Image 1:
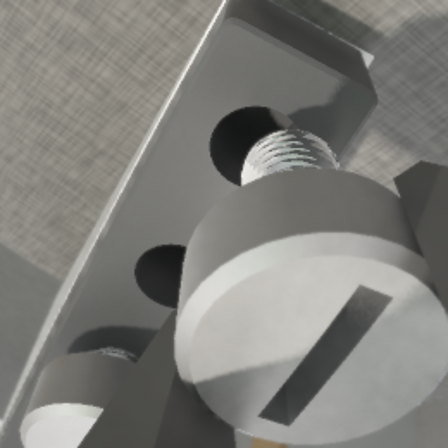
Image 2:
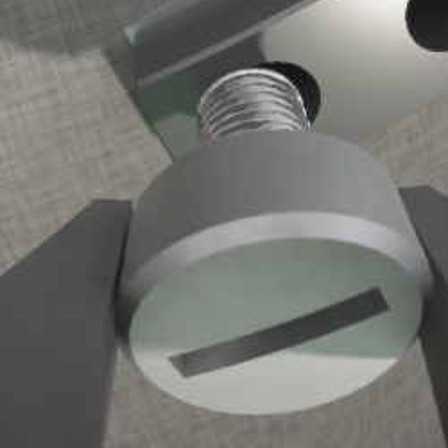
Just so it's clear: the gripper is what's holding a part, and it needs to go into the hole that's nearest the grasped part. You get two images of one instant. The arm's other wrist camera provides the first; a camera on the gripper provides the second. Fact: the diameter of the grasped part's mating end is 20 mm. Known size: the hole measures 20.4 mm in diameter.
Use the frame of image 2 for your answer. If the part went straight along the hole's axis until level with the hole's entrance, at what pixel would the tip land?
(243, 89)
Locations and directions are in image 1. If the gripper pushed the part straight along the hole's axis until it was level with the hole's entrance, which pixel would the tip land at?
(289, 150)
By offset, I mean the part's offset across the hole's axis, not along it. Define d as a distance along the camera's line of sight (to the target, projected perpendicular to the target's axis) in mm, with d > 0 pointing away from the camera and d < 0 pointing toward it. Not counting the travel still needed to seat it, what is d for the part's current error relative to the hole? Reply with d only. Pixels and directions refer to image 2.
-5.8
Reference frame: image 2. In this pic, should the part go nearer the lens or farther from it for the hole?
Farther
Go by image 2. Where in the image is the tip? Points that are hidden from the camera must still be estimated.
(250, 111)
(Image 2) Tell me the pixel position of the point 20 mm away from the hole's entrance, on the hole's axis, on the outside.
(290, 158)
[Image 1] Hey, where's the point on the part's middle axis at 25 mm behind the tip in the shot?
(300, 235)
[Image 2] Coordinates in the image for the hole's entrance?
(271, 105)
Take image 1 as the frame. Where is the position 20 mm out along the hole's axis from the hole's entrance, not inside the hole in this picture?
(253, 197)
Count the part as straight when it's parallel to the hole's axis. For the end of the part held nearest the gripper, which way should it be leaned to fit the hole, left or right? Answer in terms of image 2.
right
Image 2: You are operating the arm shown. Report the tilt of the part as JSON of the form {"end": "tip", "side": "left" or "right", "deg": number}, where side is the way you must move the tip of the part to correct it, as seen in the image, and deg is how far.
{"end": "tip", "side": "left", "deg": 4}
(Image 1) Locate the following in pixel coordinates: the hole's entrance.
(256, 149)
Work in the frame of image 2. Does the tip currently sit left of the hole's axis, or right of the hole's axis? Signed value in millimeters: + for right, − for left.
-4.2
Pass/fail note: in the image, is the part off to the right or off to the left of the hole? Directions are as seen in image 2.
Off to the left
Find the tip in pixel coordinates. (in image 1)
(290, 171)
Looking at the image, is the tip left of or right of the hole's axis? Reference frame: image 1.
Right
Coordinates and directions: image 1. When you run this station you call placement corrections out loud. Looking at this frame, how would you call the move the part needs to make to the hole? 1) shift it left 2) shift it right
1
